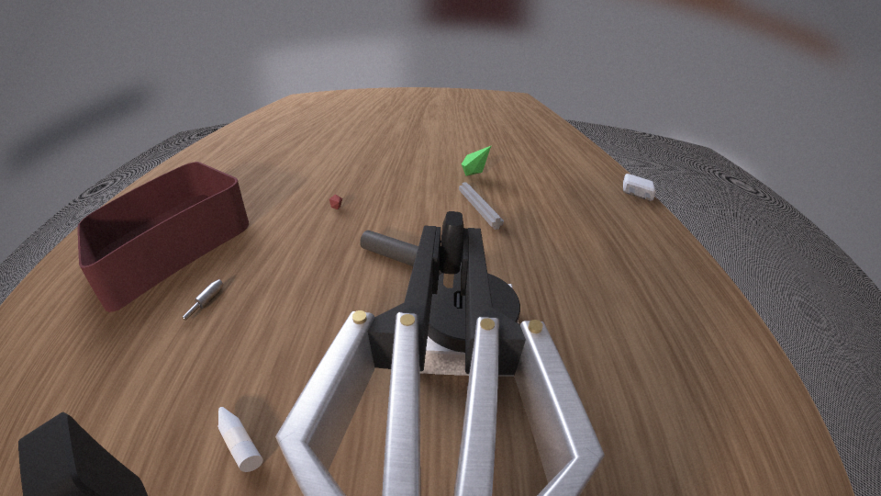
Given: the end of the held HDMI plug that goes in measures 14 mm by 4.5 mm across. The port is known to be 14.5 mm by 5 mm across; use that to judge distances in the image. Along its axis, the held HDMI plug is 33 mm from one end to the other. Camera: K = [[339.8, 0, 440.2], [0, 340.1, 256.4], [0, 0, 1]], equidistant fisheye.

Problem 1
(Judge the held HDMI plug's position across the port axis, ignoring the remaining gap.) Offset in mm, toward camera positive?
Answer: 13.2 mm

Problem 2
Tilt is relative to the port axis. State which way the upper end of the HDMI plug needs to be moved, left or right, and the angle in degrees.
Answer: Left, 2.4 degrees

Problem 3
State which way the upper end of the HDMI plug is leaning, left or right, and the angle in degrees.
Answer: Right, 2.4 degrees

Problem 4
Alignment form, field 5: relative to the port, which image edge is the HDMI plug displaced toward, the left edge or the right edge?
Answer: Left edge
